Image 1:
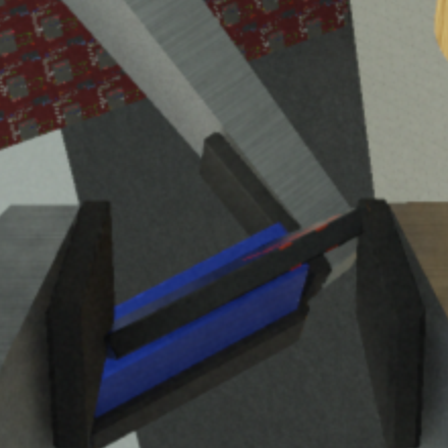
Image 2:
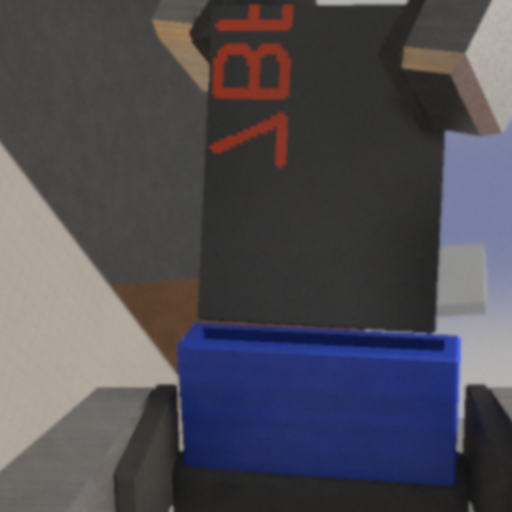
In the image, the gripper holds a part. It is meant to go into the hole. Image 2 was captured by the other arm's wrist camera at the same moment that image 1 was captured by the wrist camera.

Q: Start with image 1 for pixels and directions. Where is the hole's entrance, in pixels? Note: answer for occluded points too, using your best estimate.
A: (183, 302)

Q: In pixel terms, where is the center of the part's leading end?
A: (185, 295)

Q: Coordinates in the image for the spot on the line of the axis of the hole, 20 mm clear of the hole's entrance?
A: (184, 232)

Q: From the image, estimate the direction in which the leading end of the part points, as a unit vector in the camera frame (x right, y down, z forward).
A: [-0.17, 0.20, 0.97]

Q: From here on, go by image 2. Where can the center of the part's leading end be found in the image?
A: (315, 326)

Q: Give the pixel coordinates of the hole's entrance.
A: (319, 338)

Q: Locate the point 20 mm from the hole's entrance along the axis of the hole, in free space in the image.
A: (316, 141)

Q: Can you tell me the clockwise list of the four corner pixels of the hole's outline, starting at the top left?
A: (203, 327), (445, 339), (444, 351), (194, 338)

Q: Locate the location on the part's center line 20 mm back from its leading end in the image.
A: (325, 126)

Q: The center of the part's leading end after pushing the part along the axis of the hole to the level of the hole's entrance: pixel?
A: (315, 339)

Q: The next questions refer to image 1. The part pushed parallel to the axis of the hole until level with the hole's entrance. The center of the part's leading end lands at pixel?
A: (185, 299)

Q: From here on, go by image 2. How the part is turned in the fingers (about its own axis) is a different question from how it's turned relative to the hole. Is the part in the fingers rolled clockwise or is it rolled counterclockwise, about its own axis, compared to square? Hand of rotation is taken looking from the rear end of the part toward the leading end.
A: Counterclockwise

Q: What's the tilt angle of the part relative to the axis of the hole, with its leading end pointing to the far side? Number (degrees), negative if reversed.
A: -18

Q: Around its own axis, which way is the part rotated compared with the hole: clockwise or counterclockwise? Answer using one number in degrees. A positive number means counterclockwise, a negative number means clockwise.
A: -1

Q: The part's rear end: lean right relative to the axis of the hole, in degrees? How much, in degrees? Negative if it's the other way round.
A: 4

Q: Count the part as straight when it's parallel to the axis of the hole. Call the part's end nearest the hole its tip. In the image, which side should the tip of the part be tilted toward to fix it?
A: Right
